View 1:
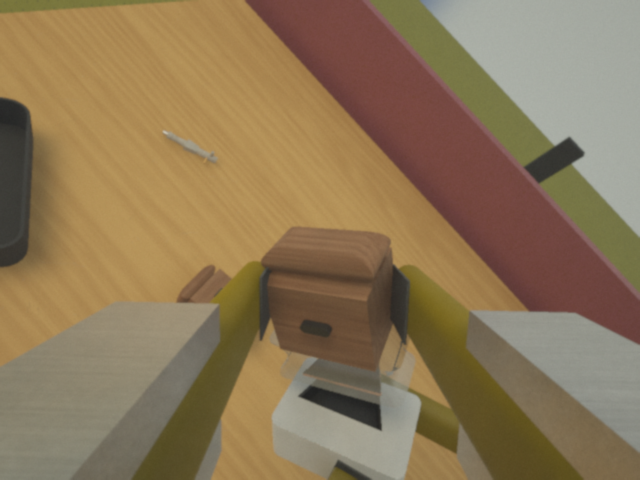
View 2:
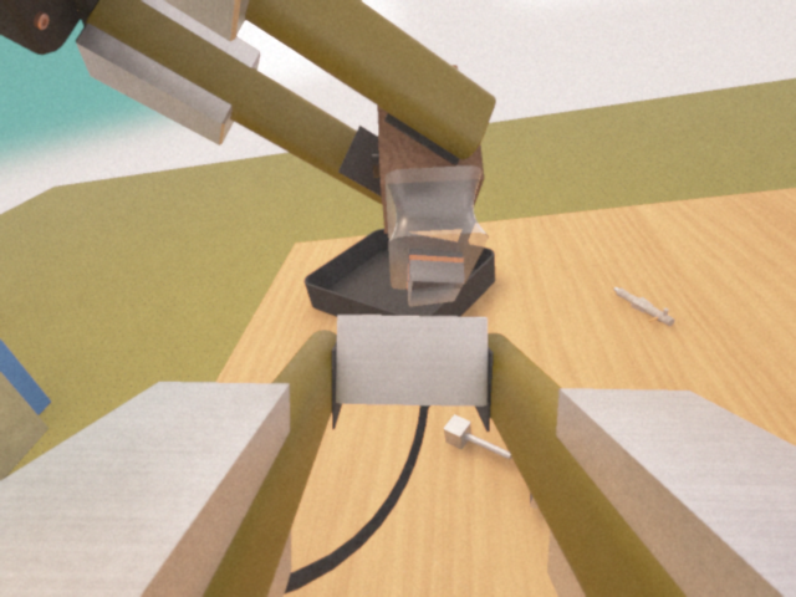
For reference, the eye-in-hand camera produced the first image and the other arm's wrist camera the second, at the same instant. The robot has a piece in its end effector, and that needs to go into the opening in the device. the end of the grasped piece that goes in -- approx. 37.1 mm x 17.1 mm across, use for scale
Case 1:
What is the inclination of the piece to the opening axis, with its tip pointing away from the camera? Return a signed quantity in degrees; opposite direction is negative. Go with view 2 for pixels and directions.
-10
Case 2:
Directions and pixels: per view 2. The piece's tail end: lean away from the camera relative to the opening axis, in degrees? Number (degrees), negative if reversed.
10
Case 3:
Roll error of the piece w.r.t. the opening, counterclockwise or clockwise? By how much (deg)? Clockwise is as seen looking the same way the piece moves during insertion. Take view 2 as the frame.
Clockwise, 1 degree
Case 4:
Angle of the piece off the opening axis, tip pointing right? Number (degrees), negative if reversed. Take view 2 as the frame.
5
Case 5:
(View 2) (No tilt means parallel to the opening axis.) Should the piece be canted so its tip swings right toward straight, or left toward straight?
Left
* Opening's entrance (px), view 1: [345, 395]
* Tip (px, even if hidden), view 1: [348, 379]
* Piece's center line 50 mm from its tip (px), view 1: [333, 296]
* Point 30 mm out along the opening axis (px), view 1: [350, 351]
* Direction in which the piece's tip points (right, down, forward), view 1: [0.17, 0.85, 0.49]
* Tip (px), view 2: [434, 294]
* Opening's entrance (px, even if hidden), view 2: [426, 318]
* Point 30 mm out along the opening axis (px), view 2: [427, 231]
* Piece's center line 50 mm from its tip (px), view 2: [424, 162]
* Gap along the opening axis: 8 mm
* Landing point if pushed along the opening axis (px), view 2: [434, 318]
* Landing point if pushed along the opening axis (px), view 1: [347, 391]
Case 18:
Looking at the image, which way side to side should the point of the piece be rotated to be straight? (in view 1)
Left
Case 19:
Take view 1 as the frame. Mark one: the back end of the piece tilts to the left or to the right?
left
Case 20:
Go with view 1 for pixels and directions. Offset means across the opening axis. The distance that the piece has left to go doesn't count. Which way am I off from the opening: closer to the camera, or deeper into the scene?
Deeper into the scene.
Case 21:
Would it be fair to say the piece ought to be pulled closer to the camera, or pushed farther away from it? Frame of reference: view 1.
pulled
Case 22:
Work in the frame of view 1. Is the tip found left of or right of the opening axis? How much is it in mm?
Right, 1 mm
